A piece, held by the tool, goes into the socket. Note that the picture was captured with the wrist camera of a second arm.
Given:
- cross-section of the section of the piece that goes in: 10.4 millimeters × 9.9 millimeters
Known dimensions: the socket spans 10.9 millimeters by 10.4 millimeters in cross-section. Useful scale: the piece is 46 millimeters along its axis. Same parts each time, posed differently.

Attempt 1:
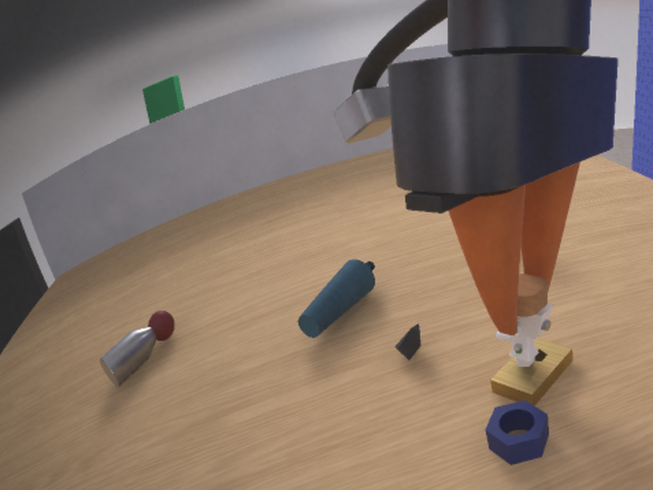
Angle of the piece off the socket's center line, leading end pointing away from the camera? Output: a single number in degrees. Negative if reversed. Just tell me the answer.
-3.4

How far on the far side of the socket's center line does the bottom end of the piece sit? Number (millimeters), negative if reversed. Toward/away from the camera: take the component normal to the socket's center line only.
-5.6

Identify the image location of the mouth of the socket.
(537, 355)

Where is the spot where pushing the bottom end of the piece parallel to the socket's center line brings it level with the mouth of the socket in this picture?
(524, 362)

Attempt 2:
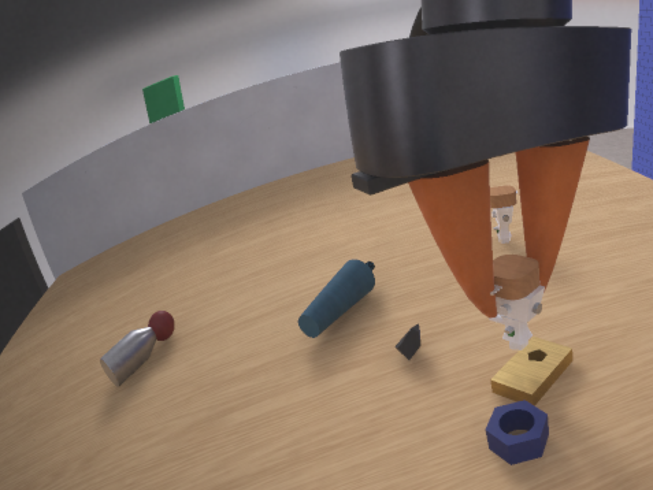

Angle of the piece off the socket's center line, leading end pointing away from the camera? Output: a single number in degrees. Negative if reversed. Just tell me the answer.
0.0

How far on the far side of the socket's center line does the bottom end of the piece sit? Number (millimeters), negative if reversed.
-5.6

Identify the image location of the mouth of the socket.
(537, 355)

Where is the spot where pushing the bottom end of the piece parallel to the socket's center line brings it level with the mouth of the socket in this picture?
(520, 363)

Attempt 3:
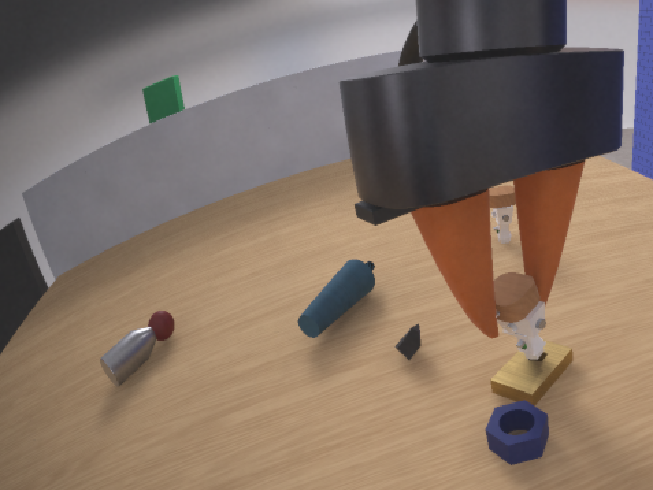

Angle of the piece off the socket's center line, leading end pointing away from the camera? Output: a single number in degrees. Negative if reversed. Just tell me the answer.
7.1

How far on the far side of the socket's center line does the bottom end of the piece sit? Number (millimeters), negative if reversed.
-1.1

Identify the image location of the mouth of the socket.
(537, 355)

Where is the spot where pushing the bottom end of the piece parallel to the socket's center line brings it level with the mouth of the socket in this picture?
(535, 356)

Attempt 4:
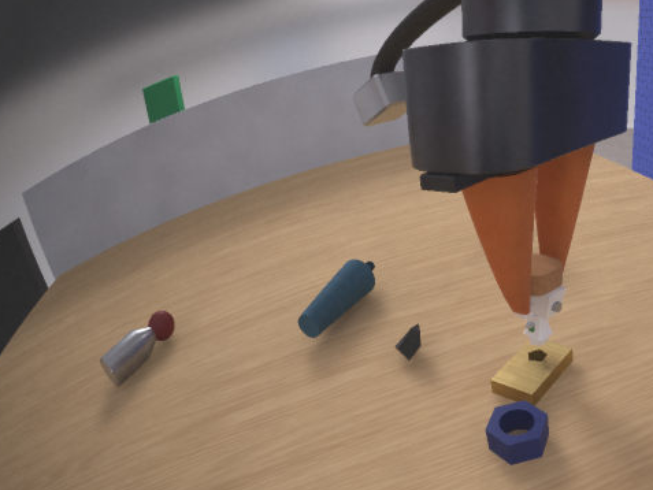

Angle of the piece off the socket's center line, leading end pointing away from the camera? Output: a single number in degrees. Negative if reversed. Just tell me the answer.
-1.8

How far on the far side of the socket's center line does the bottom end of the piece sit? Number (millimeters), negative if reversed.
3.9

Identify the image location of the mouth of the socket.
(537, 355)

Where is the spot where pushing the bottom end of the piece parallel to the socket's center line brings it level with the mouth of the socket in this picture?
(539, 350)
